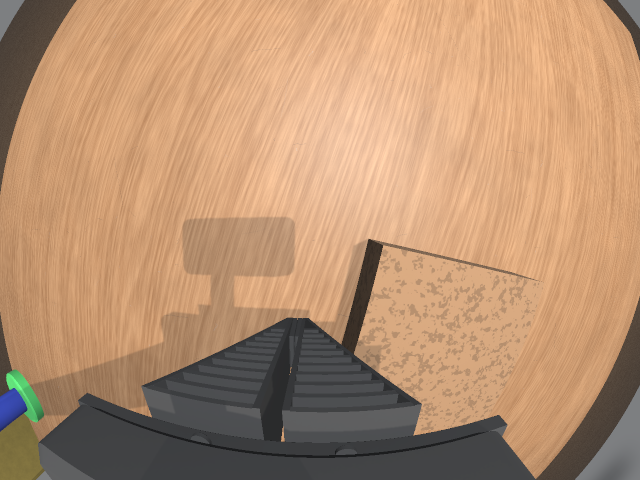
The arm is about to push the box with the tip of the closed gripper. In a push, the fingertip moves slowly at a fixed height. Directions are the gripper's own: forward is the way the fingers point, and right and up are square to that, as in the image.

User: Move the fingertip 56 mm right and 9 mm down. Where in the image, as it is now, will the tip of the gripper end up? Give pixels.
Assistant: [394, 344]

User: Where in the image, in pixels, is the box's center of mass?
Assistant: [437, 347]

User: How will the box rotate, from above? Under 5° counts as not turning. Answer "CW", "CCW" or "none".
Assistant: none

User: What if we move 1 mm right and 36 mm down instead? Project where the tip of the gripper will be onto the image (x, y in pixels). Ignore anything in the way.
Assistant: [300, 383]

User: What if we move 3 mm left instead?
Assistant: [293, 331]

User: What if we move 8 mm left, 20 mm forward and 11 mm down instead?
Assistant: [287, 333]

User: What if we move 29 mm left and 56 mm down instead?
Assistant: [254, 404]

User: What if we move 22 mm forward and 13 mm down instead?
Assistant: [300, 335]

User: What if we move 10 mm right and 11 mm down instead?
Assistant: [315, 349]
